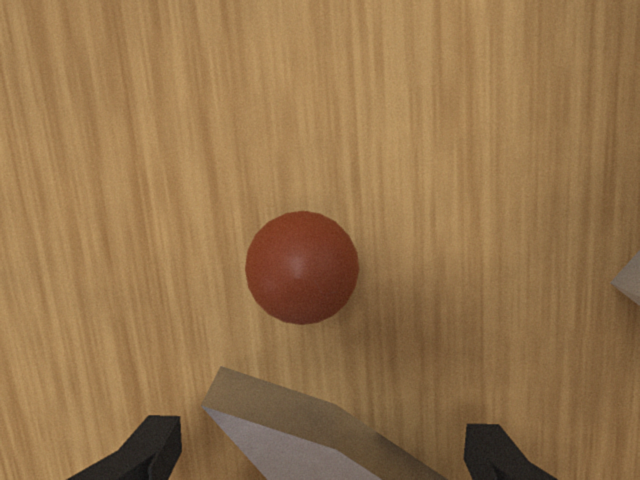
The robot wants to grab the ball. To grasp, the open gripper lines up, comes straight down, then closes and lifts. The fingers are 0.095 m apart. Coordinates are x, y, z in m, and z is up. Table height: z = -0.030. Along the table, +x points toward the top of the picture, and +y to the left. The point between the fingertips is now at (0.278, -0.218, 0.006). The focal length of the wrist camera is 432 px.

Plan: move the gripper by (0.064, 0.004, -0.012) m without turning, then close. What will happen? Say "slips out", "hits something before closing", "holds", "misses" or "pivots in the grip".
holds

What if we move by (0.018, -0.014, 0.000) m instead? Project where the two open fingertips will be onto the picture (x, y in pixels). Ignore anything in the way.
(221, 385) and (512, 392)

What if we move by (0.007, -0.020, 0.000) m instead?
(240, 416) and (527, 423)

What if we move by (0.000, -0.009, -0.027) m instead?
(227, 390) and (467, 396)
